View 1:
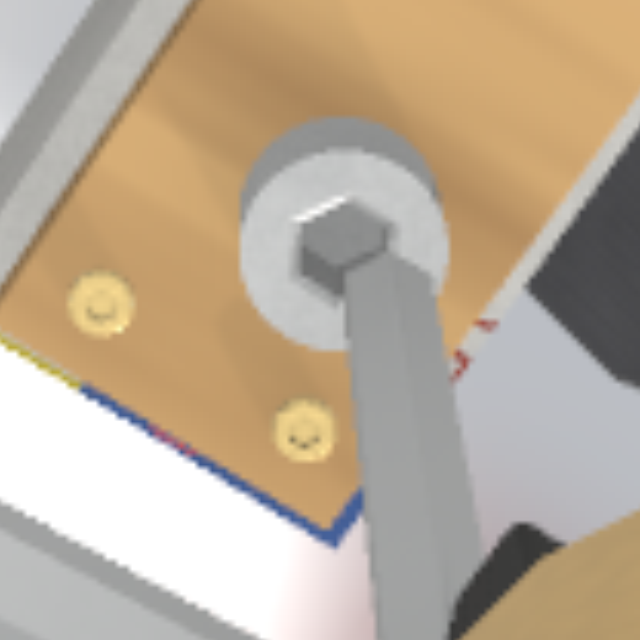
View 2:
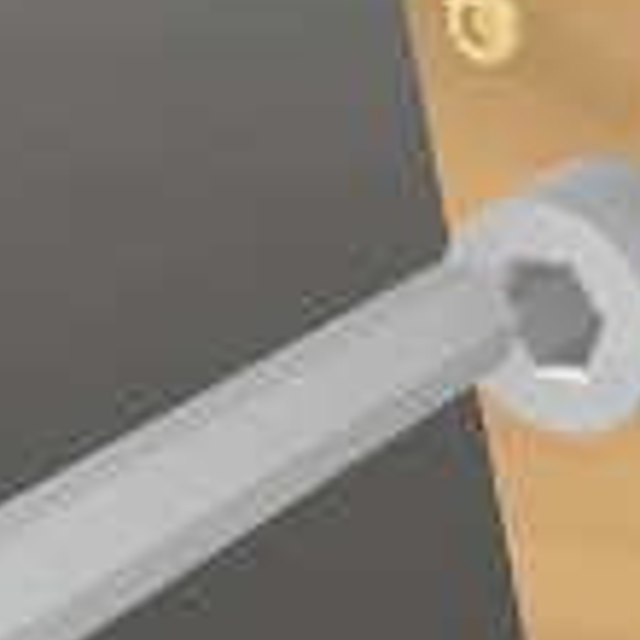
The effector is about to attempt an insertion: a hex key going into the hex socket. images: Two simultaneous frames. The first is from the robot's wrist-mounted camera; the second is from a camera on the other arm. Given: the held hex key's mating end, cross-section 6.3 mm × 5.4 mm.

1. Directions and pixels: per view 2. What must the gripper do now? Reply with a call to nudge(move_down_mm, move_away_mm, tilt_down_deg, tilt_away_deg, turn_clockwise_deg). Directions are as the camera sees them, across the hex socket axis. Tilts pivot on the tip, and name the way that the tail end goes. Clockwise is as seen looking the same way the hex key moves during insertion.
nudge(2.3, -2.9, 0, 0, 3)
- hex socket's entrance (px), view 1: (343, 252)
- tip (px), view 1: (387, 296)
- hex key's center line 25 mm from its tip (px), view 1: (406, 430)
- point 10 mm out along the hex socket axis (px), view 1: (349, 300)
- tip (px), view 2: (474, 312)
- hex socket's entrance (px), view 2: (547, 319)
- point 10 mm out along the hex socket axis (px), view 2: (443, 385)
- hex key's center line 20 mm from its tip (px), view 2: (239, 453)
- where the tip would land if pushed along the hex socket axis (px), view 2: (488, 304)
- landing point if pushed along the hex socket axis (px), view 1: (386, 289)
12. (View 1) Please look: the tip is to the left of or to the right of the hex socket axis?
right
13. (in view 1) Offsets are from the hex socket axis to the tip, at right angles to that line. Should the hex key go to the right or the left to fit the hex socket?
It should go to the left.
